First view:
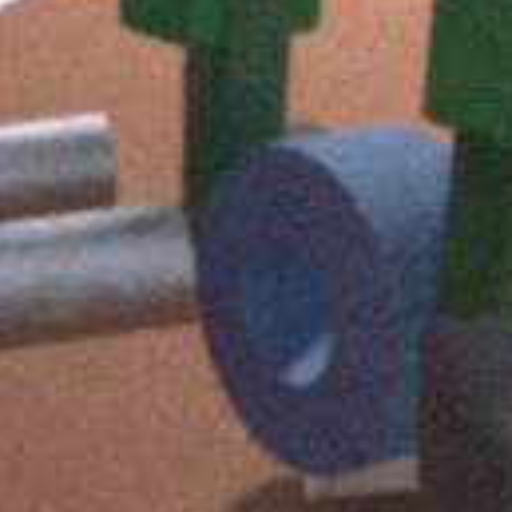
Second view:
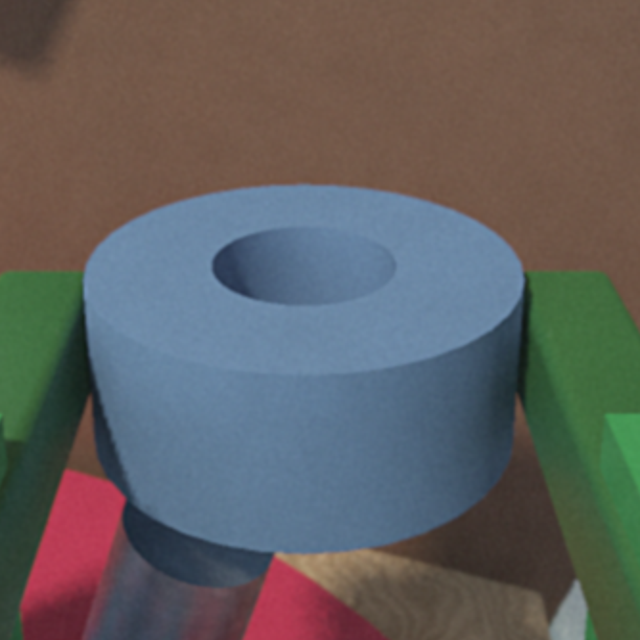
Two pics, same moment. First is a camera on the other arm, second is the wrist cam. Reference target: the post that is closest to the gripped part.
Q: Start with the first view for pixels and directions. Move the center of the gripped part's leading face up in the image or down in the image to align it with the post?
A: Up
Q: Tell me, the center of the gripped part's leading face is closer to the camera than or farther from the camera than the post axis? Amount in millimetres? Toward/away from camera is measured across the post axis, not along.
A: Closer, 5.5 mm
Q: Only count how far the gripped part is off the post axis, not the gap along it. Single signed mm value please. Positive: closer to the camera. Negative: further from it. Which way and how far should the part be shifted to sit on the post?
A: -5.5
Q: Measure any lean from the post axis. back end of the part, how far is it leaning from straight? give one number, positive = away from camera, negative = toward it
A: +17°
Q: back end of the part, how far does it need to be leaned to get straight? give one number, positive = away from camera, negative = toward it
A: -17°
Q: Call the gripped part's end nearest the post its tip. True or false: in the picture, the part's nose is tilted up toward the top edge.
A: False
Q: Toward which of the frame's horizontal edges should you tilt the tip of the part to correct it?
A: Toward the top edge
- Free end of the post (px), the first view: [179, 263]
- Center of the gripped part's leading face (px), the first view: [285, 313]
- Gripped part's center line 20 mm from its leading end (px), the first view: [389, 289]
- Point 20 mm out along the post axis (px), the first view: [301, 246]
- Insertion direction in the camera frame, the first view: [-0.99, 0.14, -0.06]
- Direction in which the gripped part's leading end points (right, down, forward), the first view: [-0.92, 0.20, -0.34]
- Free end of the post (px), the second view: [199, 526]
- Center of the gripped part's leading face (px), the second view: [303, 419]
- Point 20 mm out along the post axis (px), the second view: [243, 397]
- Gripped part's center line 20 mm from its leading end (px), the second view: [303, 275]
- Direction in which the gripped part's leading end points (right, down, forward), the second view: [0.00, 0.95, 0.31]
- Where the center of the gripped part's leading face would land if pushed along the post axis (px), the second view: [272, 506]
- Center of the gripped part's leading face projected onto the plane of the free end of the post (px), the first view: [195, 326]
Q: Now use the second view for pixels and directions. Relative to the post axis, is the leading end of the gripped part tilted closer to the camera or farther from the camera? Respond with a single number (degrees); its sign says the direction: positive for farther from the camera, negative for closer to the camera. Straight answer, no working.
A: 0
